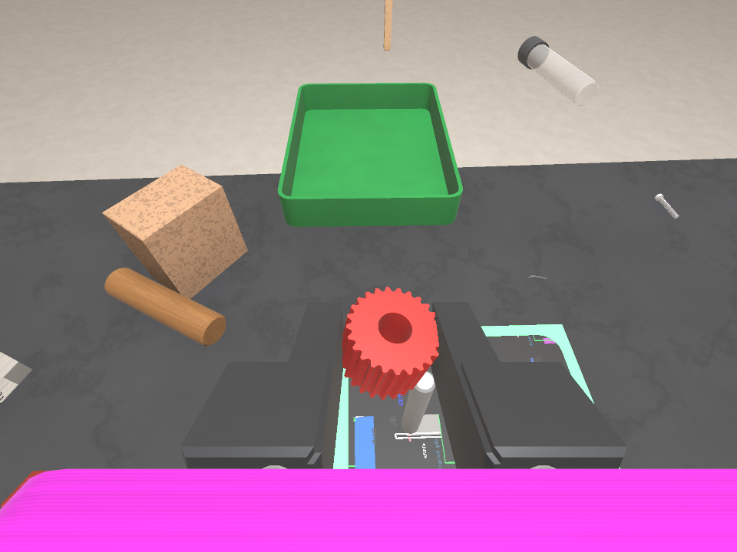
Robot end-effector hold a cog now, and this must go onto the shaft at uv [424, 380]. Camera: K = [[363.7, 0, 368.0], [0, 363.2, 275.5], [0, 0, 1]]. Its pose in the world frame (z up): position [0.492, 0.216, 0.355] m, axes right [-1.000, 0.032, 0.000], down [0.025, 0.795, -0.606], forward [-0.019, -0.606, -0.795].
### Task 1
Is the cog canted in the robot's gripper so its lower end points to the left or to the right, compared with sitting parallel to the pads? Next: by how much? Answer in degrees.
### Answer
left, 10°
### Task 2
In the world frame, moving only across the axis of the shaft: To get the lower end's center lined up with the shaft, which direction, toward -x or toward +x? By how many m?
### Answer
-x, 0.0131 m
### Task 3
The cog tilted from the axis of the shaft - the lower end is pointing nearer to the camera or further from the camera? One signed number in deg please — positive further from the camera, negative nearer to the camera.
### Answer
-2
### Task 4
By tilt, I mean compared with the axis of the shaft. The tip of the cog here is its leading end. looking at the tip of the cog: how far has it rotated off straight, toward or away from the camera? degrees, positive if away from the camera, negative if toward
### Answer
-2°
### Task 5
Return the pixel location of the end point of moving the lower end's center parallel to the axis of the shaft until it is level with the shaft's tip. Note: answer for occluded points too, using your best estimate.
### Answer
(380, 372)
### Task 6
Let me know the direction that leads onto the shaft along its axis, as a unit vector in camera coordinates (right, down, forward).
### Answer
[0.00, 0.61, 0.80]
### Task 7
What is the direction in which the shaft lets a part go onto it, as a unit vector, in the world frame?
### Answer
[0.00, 0.00, -1.00]
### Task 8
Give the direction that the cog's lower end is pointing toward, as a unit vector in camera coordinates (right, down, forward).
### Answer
[-0.17, 0.60, 0.78]
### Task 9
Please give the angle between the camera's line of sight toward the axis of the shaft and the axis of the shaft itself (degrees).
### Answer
23°
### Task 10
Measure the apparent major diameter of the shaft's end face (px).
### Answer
19 px
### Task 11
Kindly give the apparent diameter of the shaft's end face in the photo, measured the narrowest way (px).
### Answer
17 px
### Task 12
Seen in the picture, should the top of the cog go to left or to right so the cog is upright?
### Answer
left
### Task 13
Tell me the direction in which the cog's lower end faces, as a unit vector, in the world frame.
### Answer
[0.17, 0.00, -0.99]
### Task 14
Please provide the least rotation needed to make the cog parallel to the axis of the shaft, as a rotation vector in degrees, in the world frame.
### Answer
[0, 10, 0]
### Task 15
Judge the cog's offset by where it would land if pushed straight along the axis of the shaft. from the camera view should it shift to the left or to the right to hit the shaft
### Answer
to the right
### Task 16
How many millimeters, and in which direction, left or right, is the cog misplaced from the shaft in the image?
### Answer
13.4 mm, left
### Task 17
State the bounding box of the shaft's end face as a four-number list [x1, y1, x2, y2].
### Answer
[415, 371, 433, 389]
